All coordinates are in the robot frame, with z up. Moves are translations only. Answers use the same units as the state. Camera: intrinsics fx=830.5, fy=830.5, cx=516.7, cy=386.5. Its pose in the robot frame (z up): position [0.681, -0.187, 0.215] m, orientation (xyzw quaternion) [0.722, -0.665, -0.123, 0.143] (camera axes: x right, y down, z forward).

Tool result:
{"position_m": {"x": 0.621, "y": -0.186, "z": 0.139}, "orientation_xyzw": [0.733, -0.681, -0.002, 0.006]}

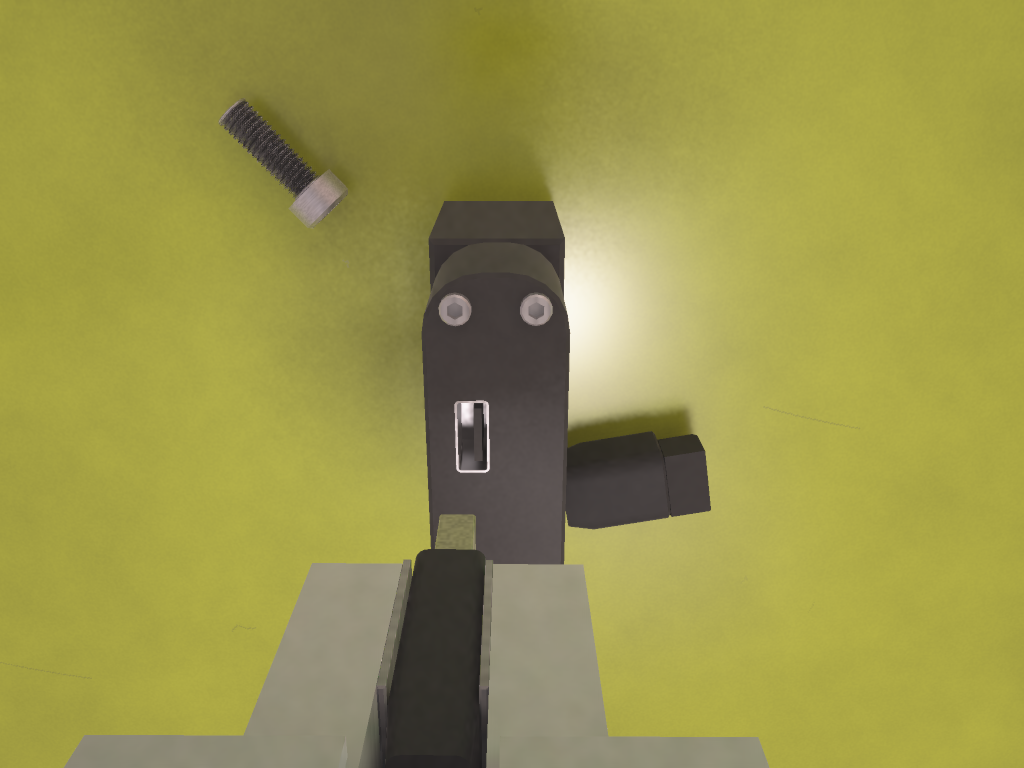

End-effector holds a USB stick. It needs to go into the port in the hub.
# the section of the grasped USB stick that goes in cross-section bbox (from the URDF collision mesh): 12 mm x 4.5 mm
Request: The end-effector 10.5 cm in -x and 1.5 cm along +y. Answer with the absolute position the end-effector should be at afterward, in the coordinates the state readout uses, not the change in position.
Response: {"x": 0.516, "y": -0.171, "z": 0.139}

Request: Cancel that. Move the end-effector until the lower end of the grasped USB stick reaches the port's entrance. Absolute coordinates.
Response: {"x": 0.622, "y": -0.186, "z": 0.106}
